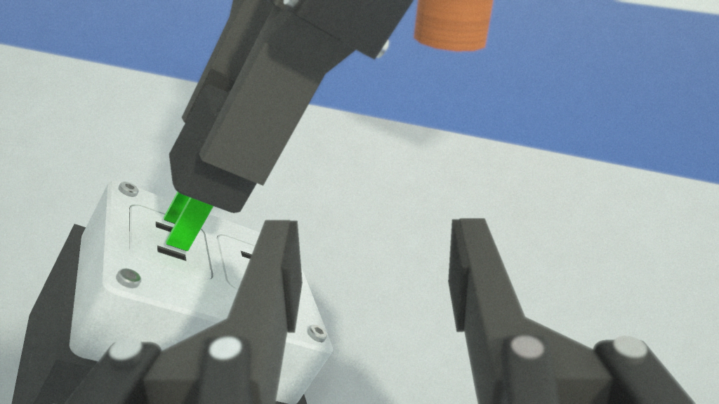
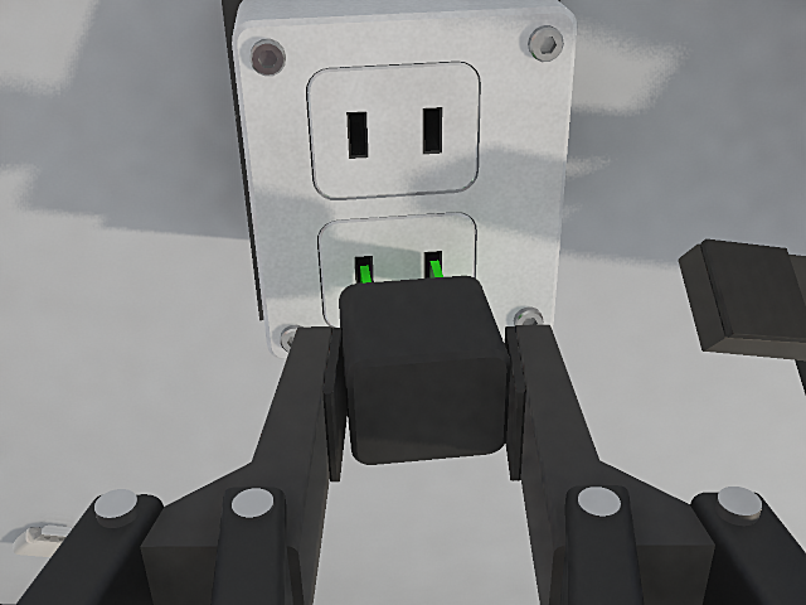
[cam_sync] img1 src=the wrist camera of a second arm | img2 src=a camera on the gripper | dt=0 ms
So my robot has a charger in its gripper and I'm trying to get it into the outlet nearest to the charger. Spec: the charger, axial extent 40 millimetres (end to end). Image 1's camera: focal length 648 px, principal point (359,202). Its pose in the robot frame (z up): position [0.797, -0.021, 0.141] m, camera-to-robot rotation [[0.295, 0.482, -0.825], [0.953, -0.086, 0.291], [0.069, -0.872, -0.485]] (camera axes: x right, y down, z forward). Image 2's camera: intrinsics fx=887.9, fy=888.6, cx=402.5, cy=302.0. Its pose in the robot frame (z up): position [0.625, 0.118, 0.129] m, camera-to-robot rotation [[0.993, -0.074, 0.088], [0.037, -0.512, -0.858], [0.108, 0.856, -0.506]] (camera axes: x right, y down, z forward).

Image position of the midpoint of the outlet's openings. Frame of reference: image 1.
(170,240)

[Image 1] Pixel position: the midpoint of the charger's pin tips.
(174,234)

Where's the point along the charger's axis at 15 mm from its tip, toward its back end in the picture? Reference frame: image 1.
(199,190)

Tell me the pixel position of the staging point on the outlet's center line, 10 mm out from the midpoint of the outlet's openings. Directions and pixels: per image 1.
(186,211)

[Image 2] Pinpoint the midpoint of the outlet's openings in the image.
(398,273)

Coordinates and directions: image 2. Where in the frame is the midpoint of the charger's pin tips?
(399,277)

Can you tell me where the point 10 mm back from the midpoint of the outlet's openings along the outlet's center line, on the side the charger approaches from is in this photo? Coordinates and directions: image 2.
(404,300)

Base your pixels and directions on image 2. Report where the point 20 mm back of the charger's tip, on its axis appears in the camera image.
(413,336)

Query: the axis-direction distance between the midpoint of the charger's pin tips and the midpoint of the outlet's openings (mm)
2

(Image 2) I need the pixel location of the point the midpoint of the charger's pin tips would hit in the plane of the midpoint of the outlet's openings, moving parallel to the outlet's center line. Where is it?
(398,272)

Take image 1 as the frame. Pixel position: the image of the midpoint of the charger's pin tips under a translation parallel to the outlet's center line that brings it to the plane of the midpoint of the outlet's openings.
(171,240)

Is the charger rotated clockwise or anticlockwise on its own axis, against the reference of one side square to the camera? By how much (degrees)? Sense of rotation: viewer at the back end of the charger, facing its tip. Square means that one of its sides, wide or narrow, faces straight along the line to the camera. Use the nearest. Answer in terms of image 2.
10 deg clockwise

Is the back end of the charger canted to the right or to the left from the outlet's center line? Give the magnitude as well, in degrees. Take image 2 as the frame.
0 deg

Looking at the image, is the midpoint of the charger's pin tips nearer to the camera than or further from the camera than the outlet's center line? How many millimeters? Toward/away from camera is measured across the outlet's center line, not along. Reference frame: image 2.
0 mm

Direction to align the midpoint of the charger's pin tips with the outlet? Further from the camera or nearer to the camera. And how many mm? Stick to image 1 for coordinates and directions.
0 mm
